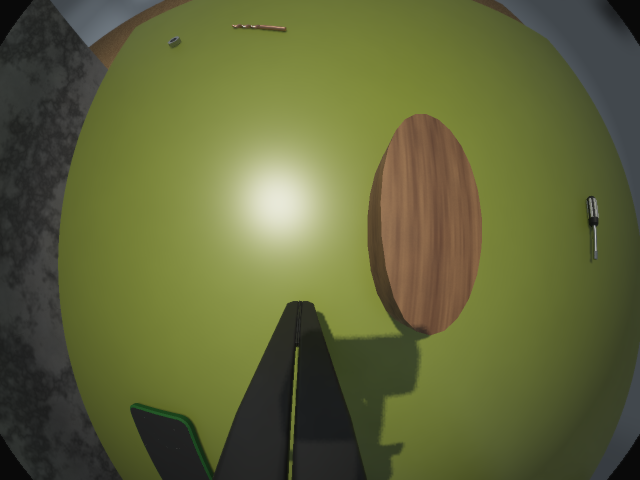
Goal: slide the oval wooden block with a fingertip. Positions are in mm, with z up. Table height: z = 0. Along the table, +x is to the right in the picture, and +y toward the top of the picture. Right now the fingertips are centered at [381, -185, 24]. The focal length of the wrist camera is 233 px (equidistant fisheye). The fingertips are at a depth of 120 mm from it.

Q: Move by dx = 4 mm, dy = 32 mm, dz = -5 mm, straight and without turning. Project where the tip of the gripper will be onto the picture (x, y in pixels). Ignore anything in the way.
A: [308, 244]

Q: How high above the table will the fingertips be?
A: 19 mm

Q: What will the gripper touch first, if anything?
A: Nothing

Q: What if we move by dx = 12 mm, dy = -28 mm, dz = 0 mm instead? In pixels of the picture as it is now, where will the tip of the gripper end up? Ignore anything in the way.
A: [322, 353]

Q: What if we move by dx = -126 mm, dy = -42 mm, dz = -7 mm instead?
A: [133, 344]

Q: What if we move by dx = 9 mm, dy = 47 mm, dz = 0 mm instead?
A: [318, 216]

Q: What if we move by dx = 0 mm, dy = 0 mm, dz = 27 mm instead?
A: [295, 310]

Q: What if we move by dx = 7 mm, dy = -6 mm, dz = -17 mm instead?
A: [315, 310]

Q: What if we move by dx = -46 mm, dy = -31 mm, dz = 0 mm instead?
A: [222, 351]
